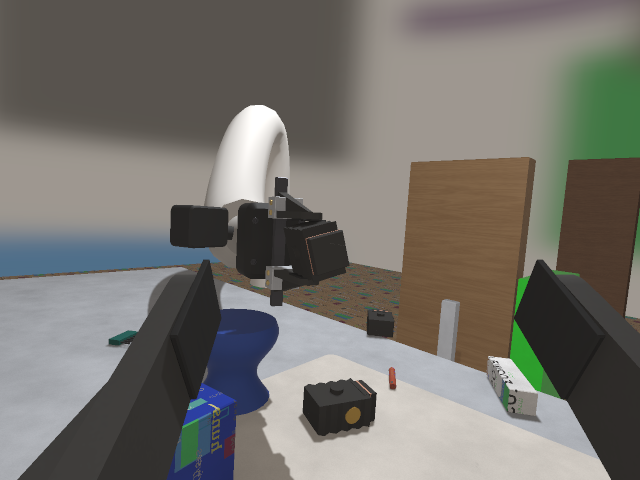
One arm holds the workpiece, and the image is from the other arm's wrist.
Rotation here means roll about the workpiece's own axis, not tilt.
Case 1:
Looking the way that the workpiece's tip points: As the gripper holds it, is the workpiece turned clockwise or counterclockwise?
clockwise
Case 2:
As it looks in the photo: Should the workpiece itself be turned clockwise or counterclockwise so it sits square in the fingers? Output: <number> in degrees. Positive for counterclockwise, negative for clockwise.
-15.4
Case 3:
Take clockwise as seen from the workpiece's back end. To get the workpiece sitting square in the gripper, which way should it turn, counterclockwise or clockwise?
counterclockwise
